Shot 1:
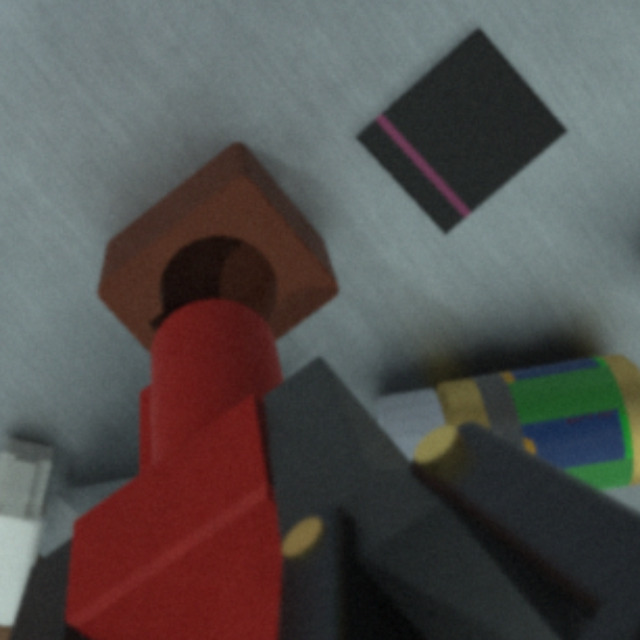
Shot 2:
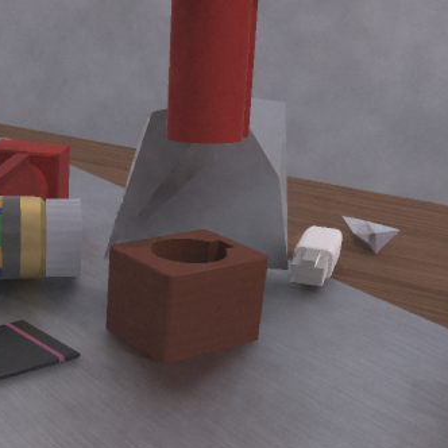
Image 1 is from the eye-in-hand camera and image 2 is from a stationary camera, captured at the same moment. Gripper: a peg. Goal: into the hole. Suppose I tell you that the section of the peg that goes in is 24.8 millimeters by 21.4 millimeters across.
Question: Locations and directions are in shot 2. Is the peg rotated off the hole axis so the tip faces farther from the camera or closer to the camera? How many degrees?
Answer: 5° closer

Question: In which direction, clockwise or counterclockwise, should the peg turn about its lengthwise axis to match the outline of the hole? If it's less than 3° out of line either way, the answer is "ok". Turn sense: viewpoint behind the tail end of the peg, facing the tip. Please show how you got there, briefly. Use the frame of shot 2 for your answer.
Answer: Across its tip, its midline runs from (169, 141) to (237, 136)
Matched to the hole, that would run from (169, 141) to (237, 136)
So it's rolled about 0°
Answer: ok

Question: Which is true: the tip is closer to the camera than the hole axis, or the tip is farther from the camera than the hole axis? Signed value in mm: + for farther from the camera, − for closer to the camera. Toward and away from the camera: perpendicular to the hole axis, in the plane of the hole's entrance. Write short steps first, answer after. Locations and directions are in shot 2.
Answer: Shot 2: tip at (204, 138), hole at (188, 250)
Shot 1: tip at (214, 355), hole at (218, 291)
Let g be the gap along the axis, d the offset away from shot 2's camera, and s the offset to the right in shot 2
s ≈ 1.6 mm
In shot 2 it looks 31.3 mm out along the axis: 0.95 g + 0.31 d = 31.3
In shot 1 it looks 10.7 mm out along the axis: 0.37 g + 0.93 d - 0.08 s = 10.7
Solving: g = 33.5 mm, d = -1.7 mm
Answer: -1.7

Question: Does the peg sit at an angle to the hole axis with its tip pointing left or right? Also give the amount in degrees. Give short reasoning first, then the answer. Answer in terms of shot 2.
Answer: Tip at (204, 138)
30 mm back along its center line: (210, 24)
If it were straight, that would be at (214, 24)
The difference has a component of 4.1 px left
At about 3.74 px/mm, that's 4.1 / 3.74 = 1.1 mm
Its tail end leans asin(1.1 / 30) = 2° that way, so its tip points right
Answer: 2° right
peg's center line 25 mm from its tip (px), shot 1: (223, 437)
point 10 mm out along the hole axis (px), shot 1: (219, 311)
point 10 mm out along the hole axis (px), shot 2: (191, 217)
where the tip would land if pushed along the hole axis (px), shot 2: (194, 252)
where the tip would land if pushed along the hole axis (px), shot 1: (210, 284)

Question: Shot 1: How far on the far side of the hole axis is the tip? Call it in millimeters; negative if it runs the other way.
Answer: -1.6

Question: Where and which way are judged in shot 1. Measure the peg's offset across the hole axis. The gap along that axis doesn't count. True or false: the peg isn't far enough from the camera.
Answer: True

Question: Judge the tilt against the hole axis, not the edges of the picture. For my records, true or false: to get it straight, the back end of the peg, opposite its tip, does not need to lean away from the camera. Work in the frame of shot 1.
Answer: True

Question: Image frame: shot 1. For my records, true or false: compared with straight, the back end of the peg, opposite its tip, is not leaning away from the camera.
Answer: False
